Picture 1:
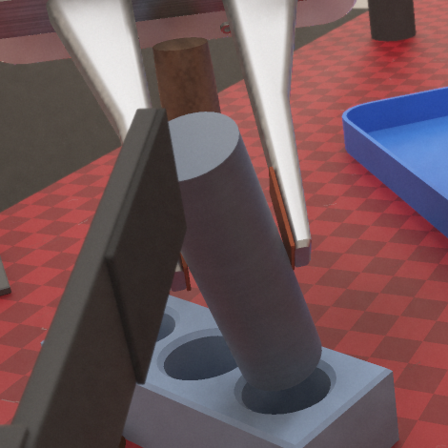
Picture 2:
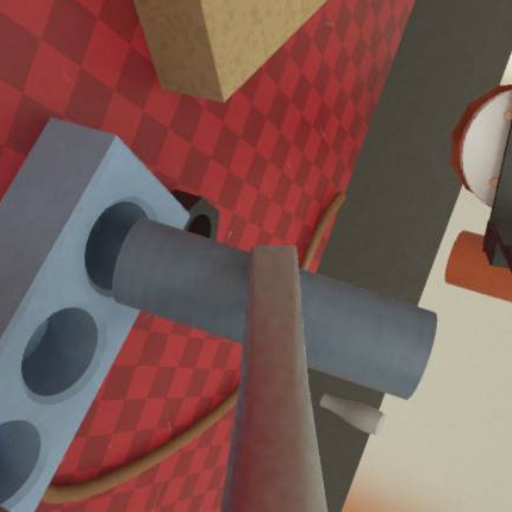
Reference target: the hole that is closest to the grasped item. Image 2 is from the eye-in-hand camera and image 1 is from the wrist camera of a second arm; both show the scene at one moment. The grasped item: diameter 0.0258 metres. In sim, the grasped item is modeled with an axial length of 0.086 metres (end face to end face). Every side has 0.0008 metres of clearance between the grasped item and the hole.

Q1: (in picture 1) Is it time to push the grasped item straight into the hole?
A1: No. Swing the grasped item's back end 10° right and 19° away from the camera, pivoting on its leading end. Shift the grasped item 4.3 mm toward the camera. Then guide it straight in.
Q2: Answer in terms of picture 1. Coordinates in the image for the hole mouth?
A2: (285, 383)
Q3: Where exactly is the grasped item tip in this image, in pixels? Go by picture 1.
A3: (280, 355)
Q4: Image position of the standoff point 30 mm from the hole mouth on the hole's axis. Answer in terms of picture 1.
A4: (272, 296)
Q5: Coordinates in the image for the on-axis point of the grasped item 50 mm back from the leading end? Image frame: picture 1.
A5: (231, 244)
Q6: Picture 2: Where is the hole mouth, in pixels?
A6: (124, 248)
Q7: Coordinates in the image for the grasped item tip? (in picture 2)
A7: (132, 260)
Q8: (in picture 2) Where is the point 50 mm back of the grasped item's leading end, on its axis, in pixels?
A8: (297, 315)
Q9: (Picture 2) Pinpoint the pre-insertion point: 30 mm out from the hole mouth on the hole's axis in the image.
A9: (204, 278)
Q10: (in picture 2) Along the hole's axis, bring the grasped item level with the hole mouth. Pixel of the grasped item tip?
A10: (114, 253)
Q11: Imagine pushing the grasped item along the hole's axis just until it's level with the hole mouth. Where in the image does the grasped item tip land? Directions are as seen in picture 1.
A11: (283, 375)
